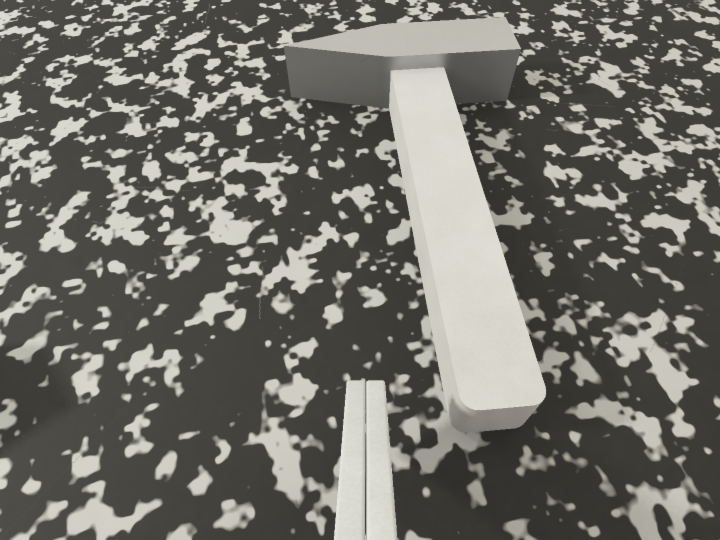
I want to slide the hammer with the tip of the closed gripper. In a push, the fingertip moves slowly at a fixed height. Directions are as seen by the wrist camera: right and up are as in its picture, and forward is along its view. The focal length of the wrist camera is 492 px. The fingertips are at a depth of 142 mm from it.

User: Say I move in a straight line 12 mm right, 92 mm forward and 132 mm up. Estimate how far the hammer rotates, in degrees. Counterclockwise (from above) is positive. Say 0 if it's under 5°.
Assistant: 0

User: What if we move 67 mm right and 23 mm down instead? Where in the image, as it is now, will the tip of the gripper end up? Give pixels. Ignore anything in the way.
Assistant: [597, 493]

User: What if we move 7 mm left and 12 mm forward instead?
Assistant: [343, 401]

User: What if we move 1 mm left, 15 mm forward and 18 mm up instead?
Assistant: [362, 343]

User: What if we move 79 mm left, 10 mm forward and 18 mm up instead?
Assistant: [108, 346]

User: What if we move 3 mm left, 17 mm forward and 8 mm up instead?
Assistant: [356, 372]
